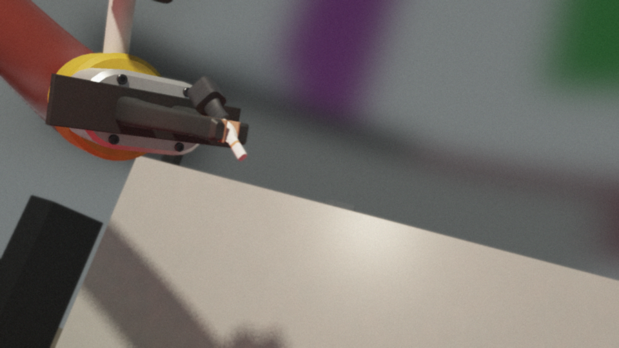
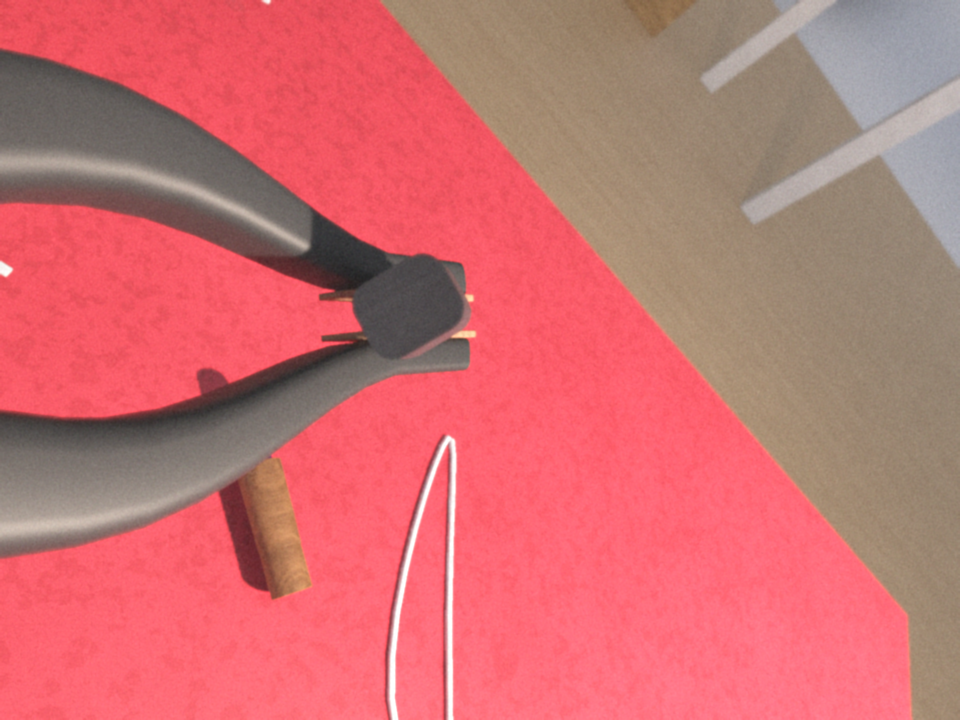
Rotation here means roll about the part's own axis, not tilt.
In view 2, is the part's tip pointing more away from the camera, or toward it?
away
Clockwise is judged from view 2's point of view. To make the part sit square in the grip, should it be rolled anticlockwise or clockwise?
clockwise
